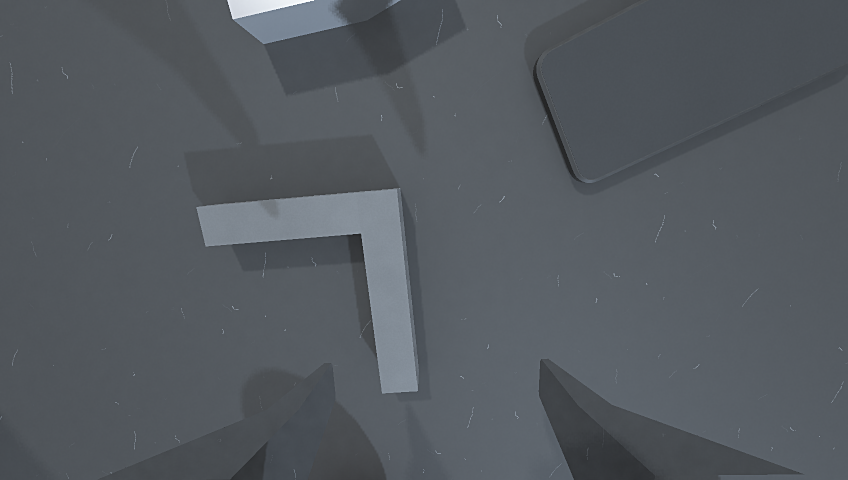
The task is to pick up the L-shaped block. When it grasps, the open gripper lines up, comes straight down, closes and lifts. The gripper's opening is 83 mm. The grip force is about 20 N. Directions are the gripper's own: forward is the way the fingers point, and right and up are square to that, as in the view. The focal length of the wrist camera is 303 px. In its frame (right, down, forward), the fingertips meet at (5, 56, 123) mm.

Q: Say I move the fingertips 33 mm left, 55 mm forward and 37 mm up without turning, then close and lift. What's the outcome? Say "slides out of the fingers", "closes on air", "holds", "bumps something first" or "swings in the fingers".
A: holds

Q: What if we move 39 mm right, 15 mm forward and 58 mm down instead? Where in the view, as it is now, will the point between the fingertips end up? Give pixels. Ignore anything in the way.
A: (517, 462)

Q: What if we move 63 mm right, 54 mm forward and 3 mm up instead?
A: (543, 310)

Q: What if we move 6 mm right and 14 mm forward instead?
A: (448, 358)
